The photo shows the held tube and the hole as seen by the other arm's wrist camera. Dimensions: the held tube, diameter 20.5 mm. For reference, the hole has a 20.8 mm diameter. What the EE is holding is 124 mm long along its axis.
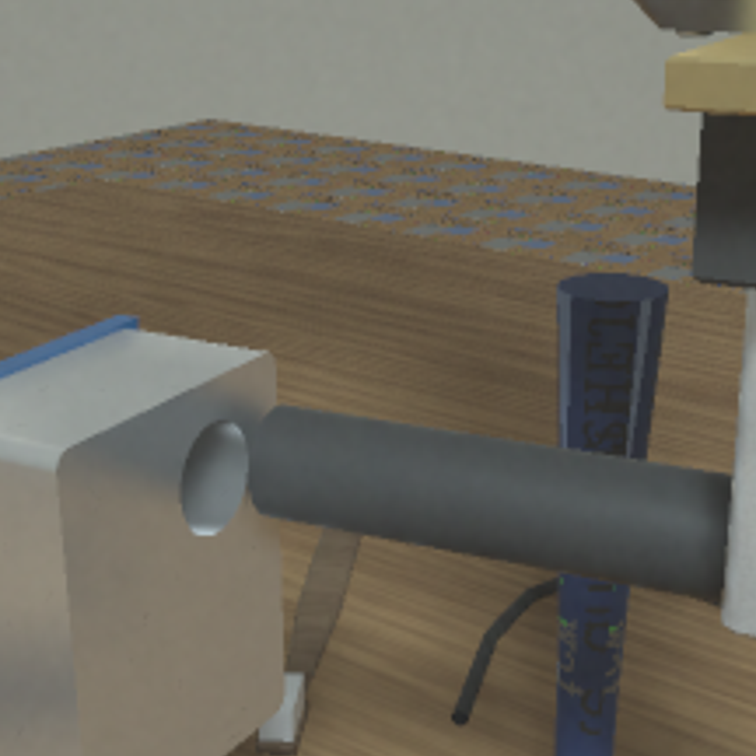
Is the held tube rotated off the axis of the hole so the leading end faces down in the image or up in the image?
down
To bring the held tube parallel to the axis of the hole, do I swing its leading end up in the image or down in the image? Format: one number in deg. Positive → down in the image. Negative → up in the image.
-2
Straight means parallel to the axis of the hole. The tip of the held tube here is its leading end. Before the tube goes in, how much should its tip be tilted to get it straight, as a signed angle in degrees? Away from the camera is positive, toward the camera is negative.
+3°
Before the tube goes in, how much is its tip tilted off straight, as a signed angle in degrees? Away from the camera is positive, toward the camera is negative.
-3°
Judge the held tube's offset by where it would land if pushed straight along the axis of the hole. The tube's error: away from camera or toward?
Away from the camera.
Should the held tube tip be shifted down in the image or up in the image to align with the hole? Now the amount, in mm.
5.3 mm down
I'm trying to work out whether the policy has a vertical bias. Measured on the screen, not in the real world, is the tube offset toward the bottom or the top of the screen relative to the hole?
Top
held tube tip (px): (276, 460)
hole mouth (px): (215, 478)
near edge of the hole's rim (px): (182, 471)
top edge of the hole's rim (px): (227, 420)
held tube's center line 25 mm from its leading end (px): (402, 482)
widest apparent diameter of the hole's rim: 118 px
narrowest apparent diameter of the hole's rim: 64 px
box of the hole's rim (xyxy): [180, 419, 248, 536]
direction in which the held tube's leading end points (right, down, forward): [-0.89, -0.18, 0.42]
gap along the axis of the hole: 4.4 mm
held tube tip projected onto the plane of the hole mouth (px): (256, 456)
